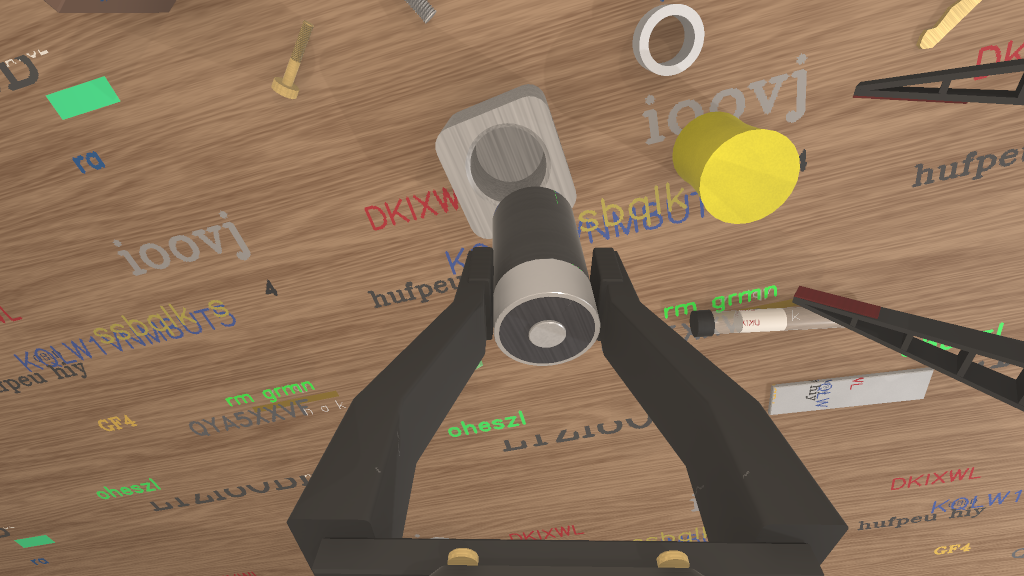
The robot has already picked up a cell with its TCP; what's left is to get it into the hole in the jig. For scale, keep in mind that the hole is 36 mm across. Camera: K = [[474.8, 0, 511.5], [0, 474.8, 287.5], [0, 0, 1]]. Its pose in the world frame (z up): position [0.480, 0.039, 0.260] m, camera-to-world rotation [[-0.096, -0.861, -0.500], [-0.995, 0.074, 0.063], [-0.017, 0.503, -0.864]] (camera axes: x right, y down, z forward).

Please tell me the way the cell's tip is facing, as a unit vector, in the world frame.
[0.20, 0.04, -0.98]

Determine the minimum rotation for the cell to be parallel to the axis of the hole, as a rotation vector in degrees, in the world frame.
[-2, 12, 0]

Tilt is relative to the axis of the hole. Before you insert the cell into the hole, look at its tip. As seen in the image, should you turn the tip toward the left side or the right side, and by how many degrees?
The right side, 3 degrees

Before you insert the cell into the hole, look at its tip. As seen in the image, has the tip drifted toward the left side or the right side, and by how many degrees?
The left side, 3 degrees

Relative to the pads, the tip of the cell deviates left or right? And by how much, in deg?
left, 3°

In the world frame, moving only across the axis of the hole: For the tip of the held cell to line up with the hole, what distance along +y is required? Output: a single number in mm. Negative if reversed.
10.0

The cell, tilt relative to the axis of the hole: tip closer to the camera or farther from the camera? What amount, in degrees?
closer, 11°

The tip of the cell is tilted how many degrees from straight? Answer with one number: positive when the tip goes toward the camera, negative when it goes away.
+11°

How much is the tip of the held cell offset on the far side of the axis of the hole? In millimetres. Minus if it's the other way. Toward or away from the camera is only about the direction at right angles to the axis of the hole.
10.6

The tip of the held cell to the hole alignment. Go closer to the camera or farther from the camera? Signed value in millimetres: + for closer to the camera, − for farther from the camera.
10.6

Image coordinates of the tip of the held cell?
(533, 222)

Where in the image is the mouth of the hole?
(508, 167)

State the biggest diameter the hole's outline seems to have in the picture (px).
77 px

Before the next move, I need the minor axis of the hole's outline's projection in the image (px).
75 px

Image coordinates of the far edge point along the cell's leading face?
(531, 254)

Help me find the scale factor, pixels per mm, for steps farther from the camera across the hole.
2.1

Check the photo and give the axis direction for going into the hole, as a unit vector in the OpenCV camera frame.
[0.02, -0.50, 0.86]

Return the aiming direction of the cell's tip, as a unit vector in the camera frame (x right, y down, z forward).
[-0.04, -0.66, 0.75]

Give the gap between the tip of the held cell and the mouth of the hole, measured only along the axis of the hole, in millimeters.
40.6 mm

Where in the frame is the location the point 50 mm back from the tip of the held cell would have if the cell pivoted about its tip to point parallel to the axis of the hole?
(536, 283)

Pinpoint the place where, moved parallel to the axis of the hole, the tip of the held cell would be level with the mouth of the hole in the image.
(531, 189)

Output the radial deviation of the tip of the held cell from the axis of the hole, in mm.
15.3 mm

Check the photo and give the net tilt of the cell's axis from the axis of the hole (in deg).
12°
